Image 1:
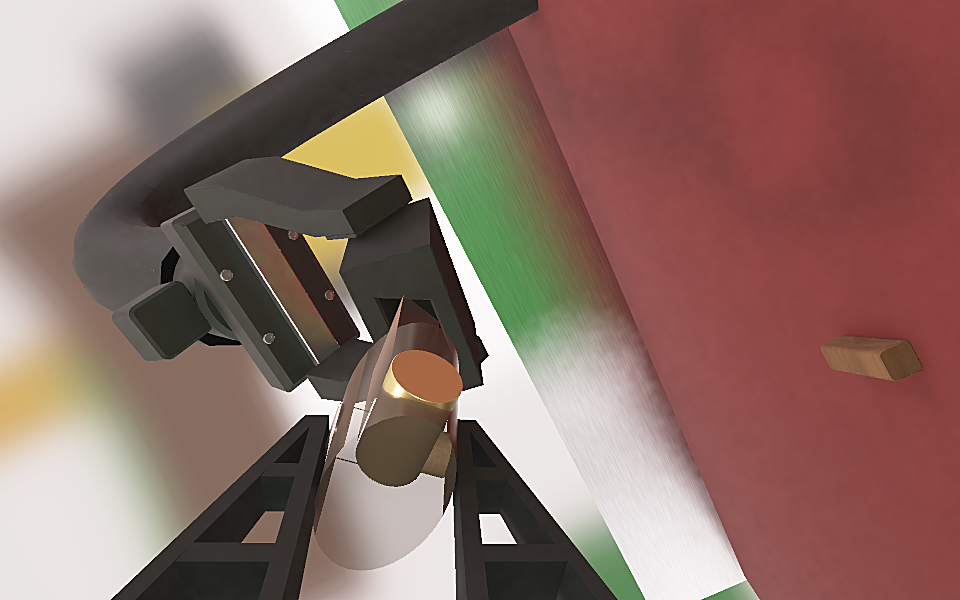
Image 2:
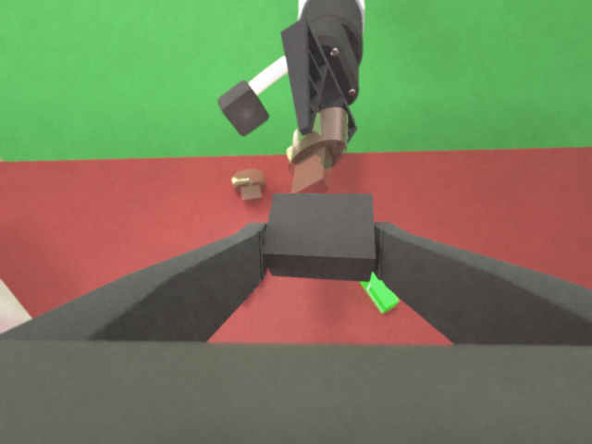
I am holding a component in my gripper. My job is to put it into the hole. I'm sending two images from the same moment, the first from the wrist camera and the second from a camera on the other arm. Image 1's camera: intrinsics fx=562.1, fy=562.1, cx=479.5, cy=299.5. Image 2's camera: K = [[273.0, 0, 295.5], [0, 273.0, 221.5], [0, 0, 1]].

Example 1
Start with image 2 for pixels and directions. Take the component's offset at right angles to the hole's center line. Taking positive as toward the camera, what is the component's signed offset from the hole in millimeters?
-0.7 mm
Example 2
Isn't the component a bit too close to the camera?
No
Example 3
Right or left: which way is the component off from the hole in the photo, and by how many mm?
Left, 7.4 mm
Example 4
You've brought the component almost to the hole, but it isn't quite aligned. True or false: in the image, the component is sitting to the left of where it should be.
True
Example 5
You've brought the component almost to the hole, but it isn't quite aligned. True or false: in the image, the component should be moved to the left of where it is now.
False
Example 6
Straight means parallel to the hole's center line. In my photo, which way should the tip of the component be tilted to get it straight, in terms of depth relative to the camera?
Toward the camera
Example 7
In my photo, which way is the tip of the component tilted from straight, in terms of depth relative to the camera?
Away from the camera
